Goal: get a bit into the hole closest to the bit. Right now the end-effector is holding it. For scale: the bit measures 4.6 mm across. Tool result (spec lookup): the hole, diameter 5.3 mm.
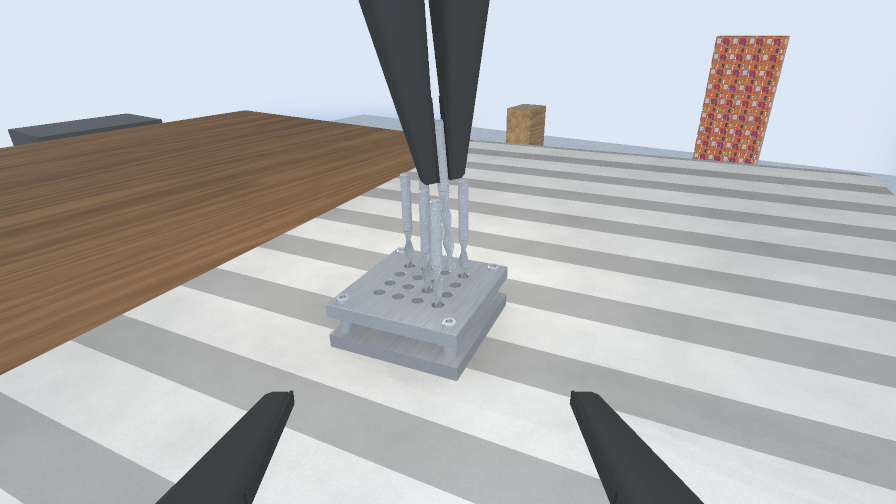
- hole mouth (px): [447, 294]
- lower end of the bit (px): [450, 268]
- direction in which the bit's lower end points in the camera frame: [0.09, 0.92, 0.37]
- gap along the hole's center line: 13.4 mm
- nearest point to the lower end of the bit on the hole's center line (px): [446, 267]
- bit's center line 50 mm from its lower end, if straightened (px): [449, 152]
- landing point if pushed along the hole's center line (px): [451, 295]
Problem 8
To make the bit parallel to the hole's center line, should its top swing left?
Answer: no
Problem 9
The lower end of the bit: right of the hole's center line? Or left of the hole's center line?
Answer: right
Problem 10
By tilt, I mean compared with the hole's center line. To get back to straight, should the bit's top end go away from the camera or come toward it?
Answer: Toward
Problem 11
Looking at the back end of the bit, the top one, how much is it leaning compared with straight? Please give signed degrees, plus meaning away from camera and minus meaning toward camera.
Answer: +3°
